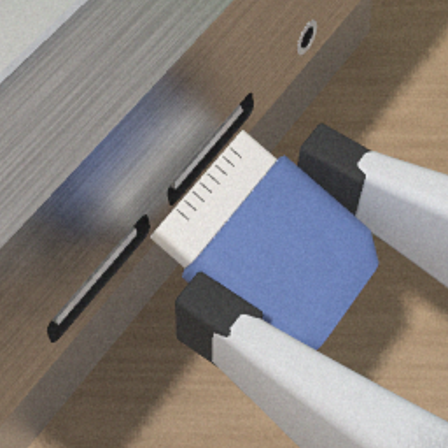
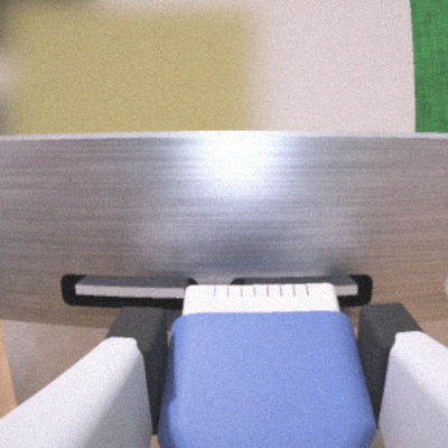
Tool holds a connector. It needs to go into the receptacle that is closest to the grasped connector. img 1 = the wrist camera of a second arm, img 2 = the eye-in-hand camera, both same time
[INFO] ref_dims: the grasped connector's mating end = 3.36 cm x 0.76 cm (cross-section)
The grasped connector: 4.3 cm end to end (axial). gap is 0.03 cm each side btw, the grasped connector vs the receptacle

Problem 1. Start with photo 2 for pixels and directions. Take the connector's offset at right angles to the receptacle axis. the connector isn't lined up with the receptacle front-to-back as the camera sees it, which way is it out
forward, toward the camera
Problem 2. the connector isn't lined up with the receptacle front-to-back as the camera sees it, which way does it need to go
back, away from the camera
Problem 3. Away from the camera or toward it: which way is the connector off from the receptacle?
toward
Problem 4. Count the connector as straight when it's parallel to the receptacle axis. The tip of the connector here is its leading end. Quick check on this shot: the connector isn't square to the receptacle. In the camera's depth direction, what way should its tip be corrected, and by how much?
Away from the camera, 25.8°
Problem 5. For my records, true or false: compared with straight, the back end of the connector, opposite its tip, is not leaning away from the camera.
False
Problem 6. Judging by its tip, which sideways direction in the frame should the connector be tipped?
Left
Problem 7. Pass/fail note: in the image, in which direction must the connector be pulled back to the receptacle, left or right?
Right
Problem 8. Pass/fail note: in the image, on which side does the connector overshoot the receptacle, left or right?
Left
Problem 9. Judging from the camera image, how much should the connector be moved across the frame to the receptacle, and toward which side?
9.5 mm toward the right
